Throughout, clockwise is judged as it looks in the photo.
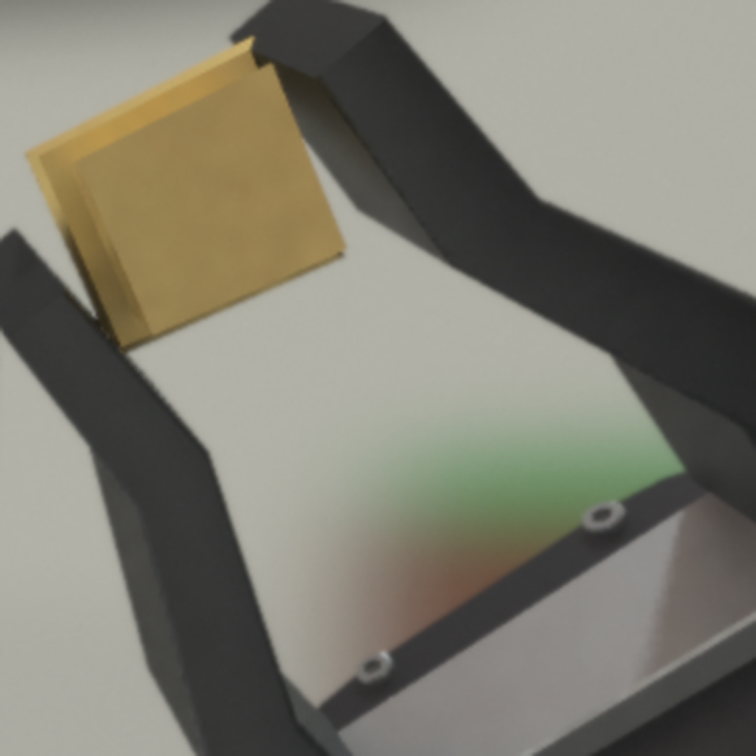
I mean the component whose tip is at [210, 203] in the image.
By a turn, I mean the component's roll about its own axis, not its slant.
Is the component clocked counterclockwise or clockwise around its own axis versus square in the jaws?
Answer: clockwise
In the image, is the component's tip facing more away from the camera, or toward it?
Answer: toward
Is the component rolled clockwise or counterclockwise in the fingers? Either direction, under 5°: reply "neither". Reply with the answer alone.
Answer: clockwise
